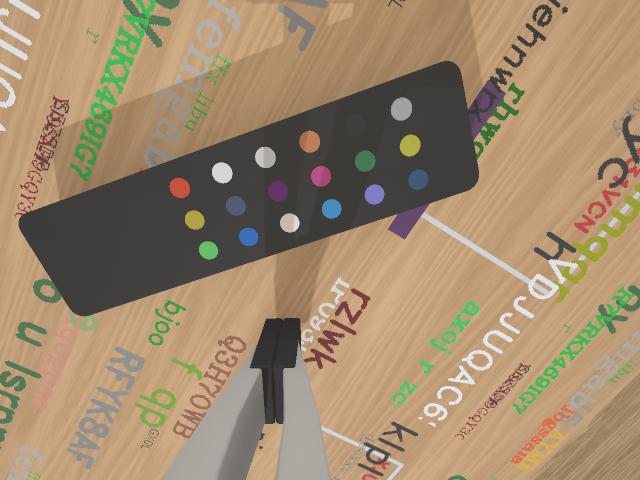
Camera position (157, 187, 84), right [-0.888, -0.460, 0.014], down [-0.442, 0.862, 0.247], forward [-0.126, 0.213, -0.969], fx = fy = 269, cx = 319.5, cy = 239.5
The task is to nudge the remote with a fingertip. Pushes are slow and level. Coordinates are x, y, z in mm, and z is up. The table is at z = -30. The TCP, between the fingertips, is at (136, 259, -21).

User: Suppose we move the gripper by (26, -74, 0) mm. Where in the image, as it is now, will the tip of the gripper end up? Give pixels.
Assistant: (307, 159)

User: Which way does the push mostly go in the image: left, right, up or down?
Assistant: up

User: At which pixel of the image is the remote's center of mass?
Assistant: (252, 199)

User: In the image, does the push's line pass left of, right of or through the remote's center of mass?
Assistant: Right of it

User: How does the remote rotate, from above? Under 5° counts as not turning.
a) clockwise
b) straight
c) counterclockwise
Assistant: c

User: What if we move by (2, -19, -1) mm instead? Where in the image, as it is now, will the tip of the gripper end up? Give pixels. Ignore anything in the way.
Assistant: (298, 304)
